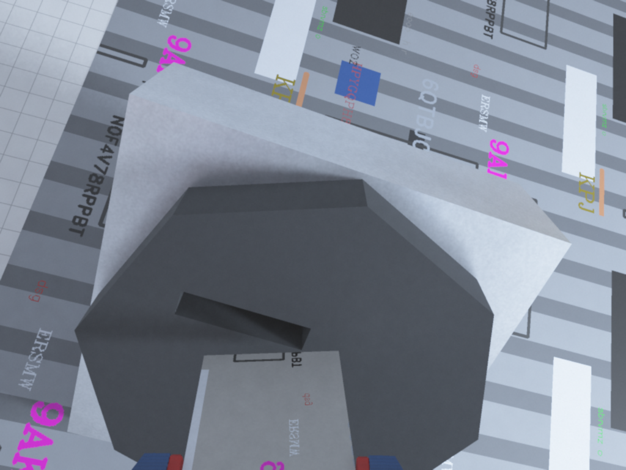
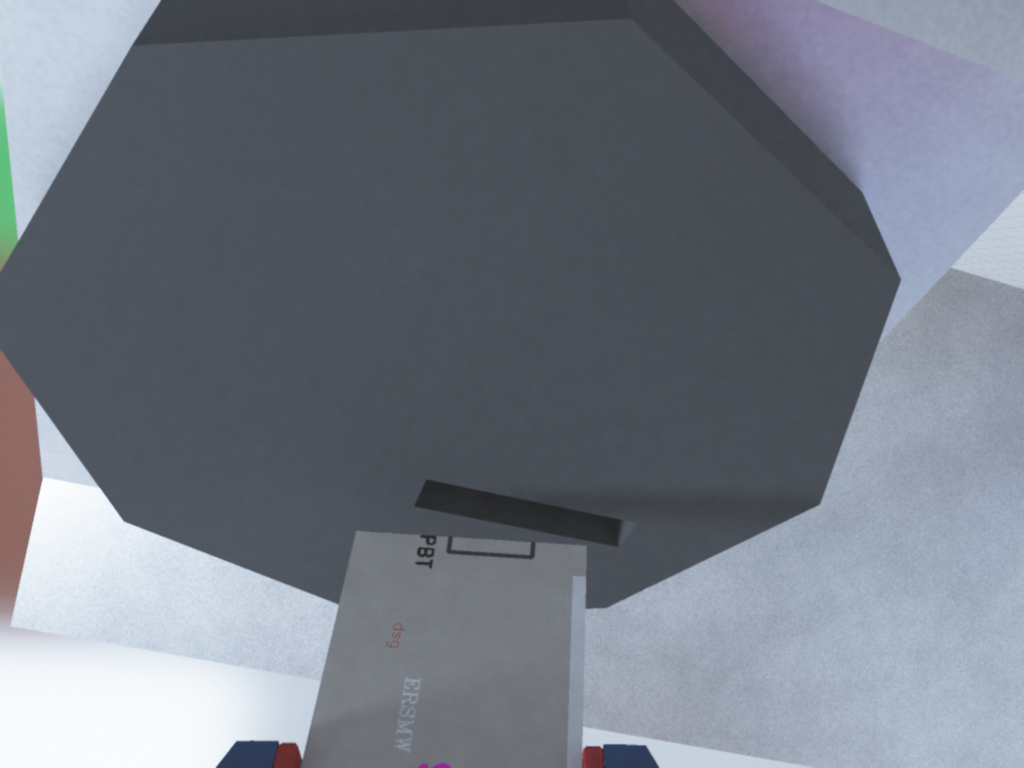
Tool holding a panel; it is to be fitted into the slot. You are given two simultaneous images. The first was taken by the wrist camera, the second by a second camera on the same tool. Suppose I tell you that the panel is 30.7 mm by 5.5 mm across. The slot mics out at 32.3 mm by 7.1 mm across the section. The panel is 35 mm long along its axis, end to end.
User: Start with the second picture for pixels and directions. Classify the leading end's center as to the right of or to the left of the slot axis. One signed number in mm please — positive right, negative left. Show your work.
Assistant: Leading end at (471, 548), slot at (527, 514)
Gap along the axis ≈ 8.7 mm
Pushed straight in, it lands at (474, 495)
Its miss has a component of 53.5 px left
Scale that way ≈ 6.95 px/mm
Offset = 53.5 / 6.95 = 7.7 mm
So: -7.7
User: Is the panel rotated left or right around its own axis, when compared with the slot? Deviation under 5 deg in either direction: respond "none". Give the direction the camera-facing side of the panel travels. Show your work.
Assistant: Across its leading end, its midline runs from (359, 540) to (585, 555)
Matched to the slot, that would run from (360, 520) to (577, 574)
So it's rolled about 19° left
So: left
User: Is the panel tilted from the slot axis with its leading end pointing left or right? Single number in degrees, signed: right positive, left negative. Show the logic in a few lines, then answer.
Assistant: Leading end at (471, 548)
20 mm back along its center line: (453, 692)
If it were straight, that would be at (464, 693)
The difference has a component of 11.1 px left
At about 8.38 px/mm, that's 11.1 / 8.38 = 1.3 mm
Its rear end leans asin(1.3 / 20) = 4° that way, so its leading end points right
So: 4
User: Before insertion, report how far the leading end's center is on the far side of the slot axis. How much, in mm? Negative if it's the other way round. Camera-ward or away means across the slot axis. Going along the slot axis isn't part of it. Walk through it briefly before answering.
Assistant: The second picture: leading end at (471, 548), slot at (527, 514)
The first picture: leading end at (272, 361), slot at (243, 321)
Let g be the gap along the axis, d the offset away from the second picture's camera, and s the offset to the right in the second picture
s ≈ -7.7 mm
In the second picture it looks 4.5 mm out along the axis: 0.83 g + 0.55 d + 0.02 s = 4.5
In the first picture it looks 7.7 mm out along the axis: 0.61 g - 0.77 d + 0.16 s = 7.7
Solving: g = 8.7 mm, d = -4.7 mm
So: -4.7
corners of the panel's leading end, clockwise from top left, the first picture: (204, 354), (338, 350), (338, 368), (206, 373)
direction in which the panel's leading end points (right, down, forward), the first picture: [-0.05, -0.48, 0.88]
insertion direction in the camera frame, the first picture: [0.01, -0.47, 0.88]
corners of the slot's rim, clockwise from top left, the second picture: (426, 479), (638, 523), (618, 547), (413, 506)
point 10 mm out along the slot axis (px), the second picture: (527, 576)
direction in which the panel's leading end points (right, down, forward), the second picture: [0.08, -0.73, 0.68]
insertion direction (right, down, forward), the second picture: [0.01, -0.74, 0.67]
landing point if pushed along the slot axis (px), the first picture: (275, 337)
